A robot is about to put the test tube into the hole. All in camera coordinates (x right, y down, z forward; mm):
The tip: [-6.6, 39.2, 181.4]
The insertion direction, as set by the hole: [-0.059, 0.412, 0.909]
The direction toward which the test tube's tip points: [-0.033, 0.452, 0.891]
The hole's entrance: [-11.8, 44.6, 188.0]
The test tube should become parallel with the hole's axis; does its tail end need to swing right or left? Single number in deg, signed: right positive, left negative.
+2

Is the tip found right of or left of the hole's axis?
Right

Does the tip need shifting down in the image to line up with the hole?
Yes

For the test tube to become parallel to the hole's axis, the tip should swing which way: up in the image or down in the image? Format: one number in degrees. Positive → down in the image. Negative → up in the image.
-3
